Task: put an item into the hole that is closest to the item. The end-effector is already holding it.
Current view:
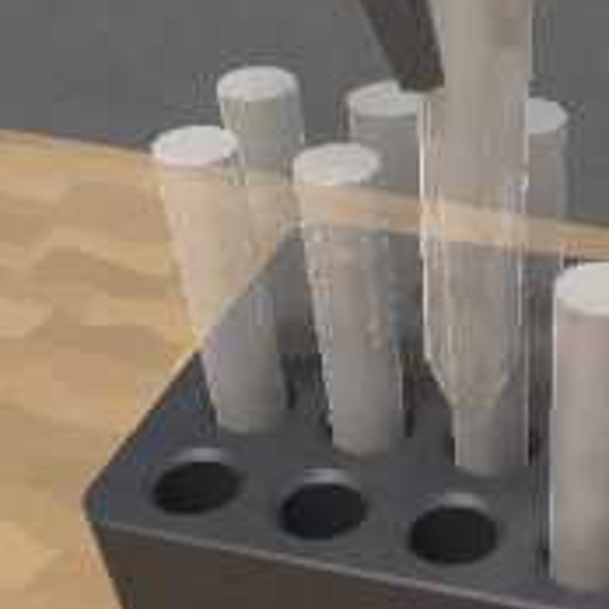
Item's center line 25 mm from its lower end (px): [471, 307]
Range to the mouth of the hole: 24.8 cm
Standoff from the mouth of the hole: 28.0 mm
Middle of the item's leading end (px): [471, 420]
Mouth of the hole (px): [452, 527]
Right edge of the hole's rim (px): [497, 525]
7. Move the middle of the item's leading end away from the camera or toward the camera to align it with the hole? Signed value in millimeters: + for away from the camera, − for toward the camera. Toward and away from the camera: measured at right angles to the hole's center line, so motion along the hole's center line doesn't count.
0.4
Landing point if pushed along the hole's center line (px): [475, 527]
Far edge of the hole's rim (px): [451, 498]
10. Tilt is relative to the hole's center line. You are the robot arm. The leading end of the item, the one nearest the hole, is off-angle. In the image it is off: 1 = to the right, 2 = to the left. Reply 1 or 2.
2
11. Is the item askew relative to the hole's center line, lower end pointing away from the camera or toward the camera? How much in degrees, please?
2 degrees away
